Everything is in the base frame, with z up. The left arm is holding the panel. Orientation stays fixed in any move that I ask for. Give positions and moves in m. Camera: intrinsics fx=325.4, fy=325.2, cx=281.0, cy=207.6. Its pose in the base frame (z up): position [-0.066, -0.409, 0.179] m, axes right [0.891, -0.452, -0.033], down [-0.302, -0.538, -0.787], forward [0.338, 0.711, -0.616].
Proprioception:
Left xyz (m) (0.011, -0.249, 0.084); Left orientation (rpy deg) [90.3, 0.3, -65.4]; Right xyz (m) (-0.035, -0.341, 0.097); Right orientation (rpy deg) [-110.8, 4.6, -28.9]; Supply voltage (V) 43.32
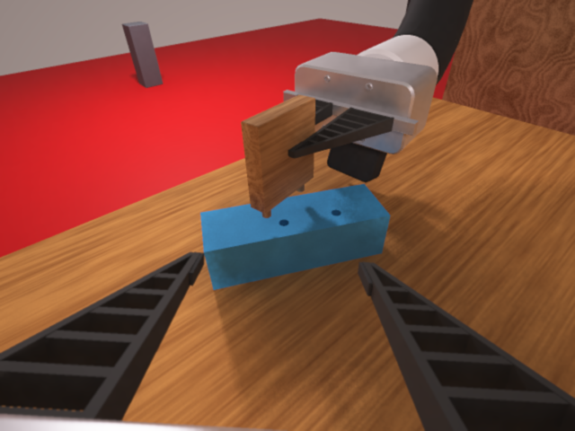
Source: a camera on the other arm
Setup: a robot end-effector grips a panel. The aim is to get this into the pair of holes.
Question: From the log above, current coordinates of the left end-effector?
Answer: (0.011, -0.249, 0.084)
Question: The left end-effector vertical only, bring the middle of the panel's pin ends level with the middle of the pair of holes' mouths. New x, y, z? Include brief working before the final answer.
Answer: Now at (0.011, -0.249, 0.084)
Move by (0.000, 0.000, -0.007)
x: 0.011 + 0.000 = 0.011
y: -0.249 + 0.000 = -0.249
z: 0.084 - 0.007 = 0.077
Final answer: (0.011, -0.249, 0.077)
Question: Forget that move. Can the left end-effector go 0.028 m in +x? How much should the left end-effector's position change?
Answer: (0.028, 0.000, 0.000)
